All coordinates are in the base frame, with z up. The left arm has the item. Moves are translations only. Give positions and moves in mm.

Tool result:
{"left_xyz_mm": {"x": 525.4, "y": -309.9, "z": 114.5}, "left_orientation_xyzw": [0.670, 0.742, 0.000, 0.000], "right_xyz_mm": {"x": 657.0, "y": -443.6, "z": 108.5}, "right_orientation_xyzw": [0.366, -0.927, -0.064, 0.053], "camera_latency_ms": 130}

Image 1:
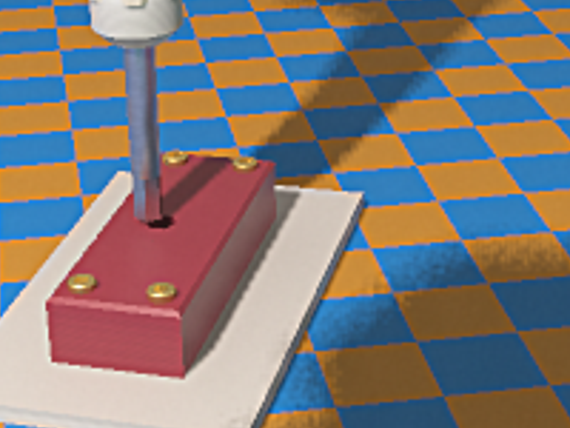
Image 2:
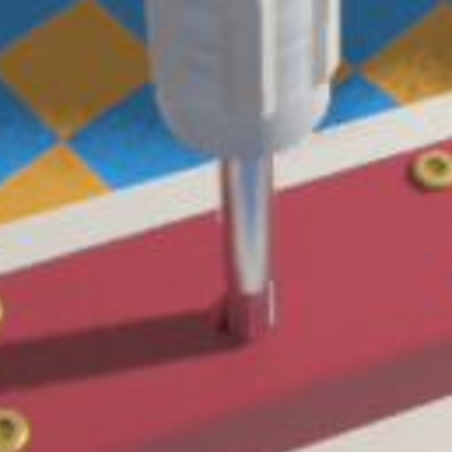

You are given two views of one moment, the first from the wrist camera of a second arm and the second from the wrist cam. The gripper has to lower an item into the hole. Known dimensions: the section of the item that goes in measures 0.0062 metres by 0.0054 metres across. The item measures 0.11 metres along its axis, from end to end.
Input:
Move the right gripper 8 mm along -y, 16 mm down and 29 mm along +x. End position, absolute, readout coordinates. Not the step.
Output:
{"x": 686.0, "y": -451.6, "z": 92.5}
